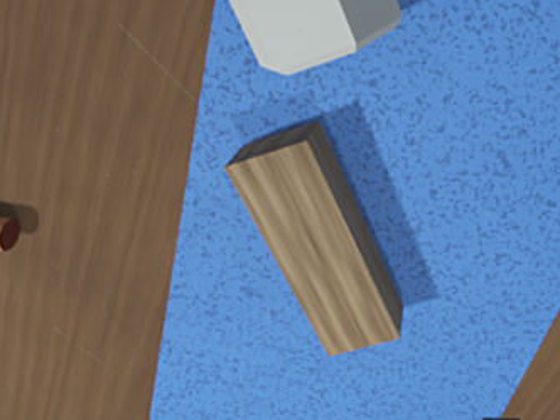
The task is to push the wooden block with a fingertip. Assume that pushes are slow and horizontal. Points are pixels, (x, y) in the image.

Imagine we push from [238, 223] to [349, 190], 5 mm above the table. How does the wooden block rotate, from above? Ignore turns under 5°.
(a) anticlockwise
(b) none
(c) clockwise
c
